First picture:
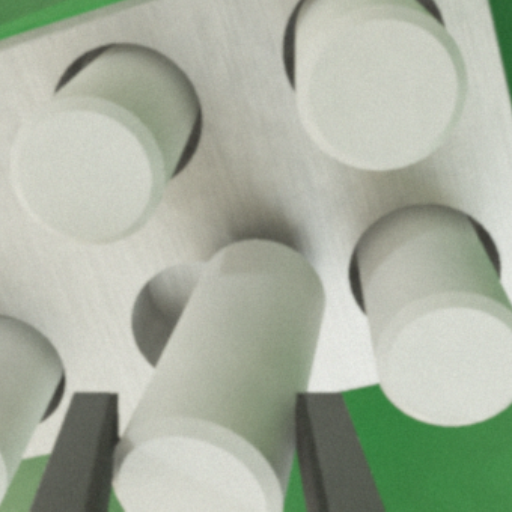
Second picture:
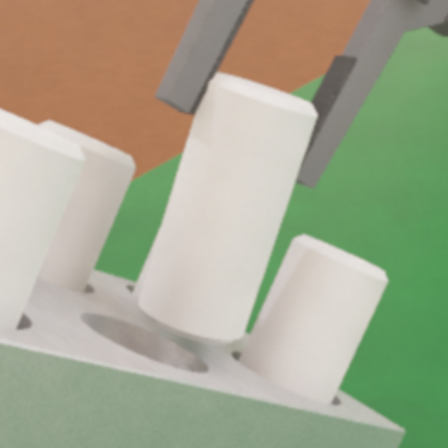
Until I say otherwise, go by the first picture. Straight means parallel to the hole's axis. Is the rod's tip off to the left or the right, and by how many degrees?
The right, 8°

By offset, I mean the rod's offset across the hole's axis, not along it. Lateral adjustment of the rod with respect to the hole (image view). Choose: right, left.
Left

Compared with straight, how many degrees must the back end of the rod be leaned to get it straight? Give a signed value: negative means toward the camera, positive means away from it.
-5°

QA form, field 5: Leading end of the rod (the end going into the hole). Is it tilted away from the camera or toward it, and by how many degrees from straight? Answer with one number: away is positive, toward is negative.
-5°

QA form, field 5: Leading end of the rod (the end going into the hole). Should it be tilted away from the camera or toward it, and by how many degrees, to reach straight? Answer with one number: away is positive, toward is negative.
5°

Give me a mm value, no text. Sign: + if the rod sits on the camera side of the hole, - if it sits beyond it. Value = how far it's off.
14.2

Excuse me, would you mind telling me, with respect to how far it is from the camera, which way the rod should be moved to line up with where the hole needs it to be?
Farther from the camera
